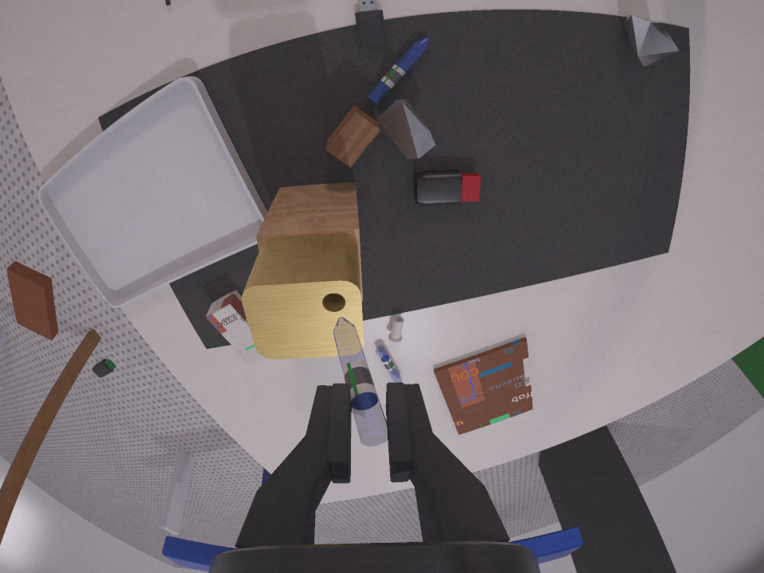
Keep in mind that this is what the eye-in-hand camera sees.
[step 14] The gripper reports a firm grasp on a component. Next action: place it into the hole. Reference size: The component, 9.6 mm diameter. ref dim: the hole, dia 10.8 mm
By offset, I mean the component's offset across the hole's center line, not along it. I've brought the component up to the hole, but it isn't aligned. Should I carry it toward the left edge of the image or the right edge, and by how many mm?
The left edge, 3.3 mm
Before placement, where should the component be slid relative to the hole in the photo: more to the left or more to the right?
It should be slid more to the left.
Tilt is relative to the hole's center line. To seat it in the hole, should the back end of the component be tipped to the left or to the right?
left
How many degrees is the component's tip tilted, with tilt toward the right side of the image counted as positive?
-10°
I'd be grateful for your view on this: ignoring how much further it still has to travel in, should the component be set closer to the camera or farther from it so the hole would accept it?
farther
